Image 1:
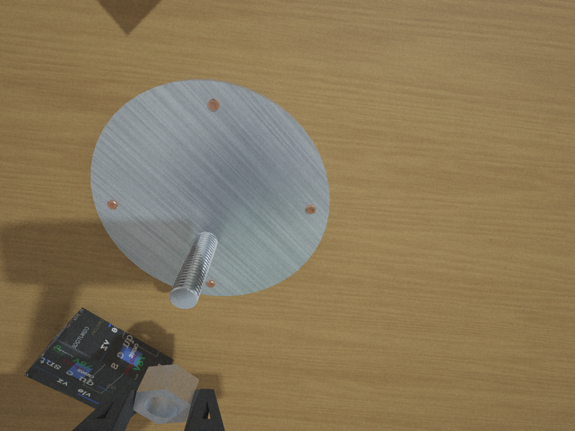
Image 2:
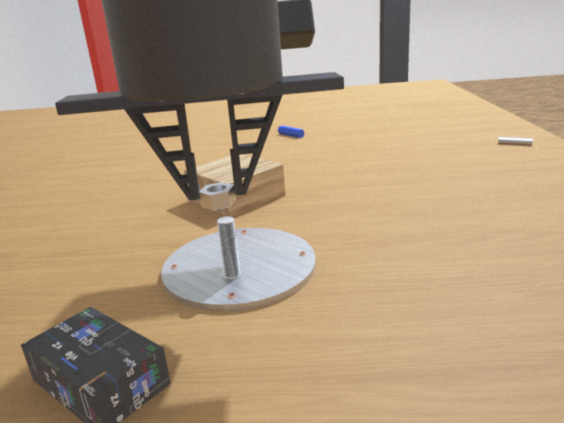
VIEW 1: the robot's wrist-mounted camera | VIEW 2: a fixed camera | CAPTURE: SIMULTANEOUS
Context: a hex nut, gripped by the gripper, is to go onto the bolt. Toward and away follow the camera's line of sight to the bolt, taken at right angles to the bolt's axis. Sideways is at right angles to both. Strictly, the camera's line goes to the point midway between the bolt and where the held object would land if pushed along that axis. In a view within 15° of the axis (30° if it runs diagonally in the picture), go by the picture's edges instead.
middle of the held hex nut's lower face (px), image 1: (171, 381)
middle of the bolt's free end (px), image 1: (183, 299)
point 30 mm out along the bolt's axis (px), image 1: (150, 379)
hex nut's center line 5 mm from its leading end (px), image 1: (166, 396)
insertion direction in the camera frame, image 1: [0.00, -0.47, 0.88]
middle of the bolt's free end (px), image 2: (225, 219)
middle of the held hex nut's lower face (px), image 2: (219, 203)
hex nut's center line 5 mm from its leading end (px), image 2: (217, 194)
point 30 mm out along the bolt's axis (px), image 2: (219, 169)
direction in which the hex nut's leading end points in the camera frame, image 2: [0.11, 0.91, 0.40]
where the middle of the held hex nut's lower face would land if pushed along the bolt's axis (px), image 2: (223, 233)
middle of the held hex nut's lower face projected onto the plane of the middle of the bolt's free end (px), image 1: (186, 337)

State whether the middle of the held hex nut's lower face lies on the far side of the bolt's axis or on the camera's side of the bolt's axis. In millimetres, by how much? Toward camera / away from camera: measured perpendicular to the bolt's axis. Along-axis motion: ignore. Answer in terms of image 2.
camera's side, 18 mm

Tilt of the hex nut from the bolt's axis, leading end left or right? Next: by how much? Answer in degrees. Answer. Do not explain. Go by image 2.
right, 2°

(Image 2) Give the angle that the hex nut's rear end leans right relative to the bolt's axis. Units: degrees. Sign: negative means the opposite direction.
-2
